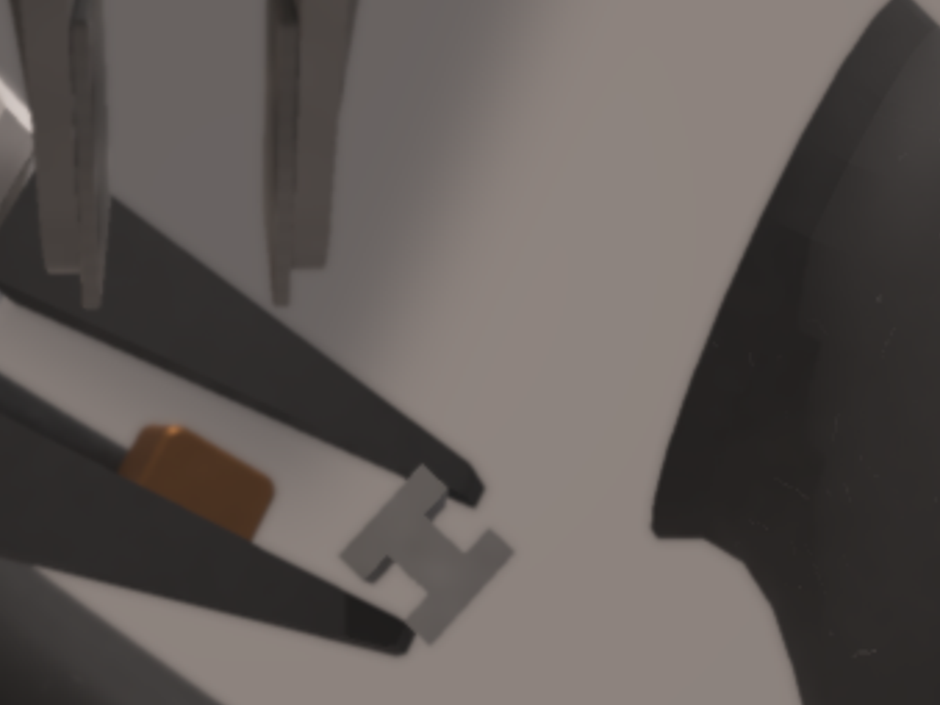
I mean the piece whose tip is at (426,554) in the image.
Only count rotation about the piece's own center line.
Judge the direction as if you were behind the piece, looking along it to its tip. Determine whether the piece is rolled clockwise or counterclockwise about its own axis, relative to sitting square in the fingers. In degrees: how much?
counterclockwise, 16°

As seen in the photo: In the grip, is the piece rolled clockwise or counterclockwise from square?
clockwise
